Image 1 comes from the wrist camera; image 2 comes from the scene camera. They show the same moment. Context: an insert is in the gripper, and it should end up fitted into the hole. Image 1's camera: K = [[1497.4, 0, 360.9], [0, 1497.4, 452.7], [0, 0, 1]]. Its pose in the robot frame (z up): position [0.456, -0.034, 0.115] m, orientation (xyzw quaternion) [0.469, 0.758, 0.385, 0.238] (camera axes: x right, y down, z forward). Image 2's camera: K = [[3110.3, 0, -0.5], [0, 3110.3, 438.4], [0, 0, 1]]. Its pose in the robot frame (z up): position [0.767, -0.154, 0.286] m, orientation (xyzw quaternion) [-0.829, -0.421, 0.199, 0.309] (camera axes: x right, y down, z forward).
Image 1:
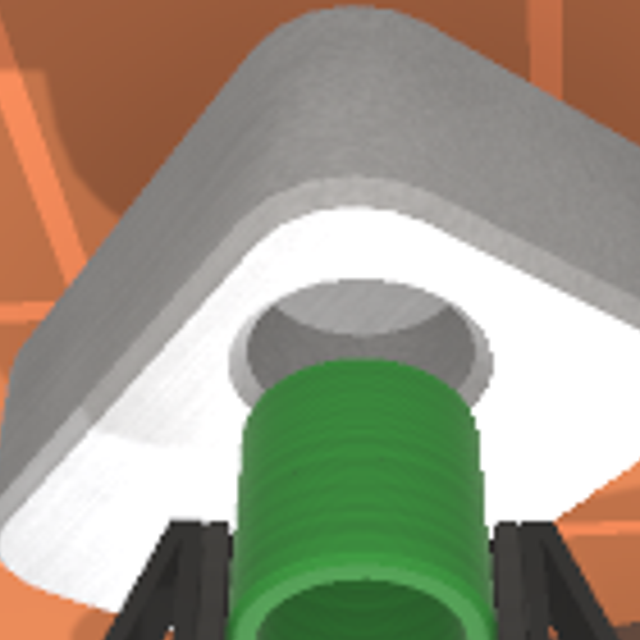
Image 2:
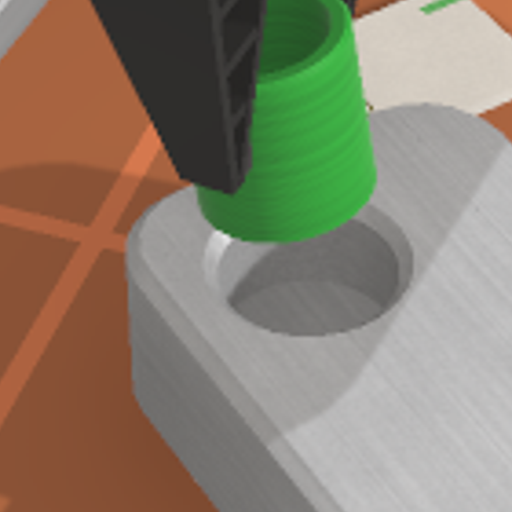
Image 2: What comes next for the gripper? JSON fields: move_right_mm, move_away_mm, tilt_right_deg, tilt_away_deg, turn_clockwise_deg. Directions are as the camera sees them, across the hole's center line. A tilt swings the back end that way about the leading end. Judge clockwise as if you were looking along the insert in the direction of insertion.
{"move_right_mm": 2.5, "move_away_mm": -1.2, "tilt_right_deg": 8, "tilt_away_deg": -4, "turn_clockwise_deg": 0}
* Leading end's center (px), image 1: (361, 448)
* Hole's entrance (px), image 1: (360, 369)
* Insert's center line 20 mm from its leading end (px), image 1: (361, 624)
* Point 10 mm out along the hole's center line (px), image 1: (360, 454)
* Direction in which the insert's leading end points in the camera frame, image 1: [0.00, -0.70, 0.71]
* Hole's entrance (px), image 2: (308, 262)
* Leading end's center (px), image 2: (286, 185)
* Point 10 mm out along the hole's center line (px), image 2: (308, 200)
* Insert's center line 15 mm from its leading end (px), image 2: (267, 84)
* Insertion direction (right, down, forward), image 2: [0.07, 0.68, 0.73]
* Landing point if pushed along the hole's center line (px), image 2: (287, 255)
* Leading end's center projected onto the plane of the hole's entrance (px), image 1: (361, 350)
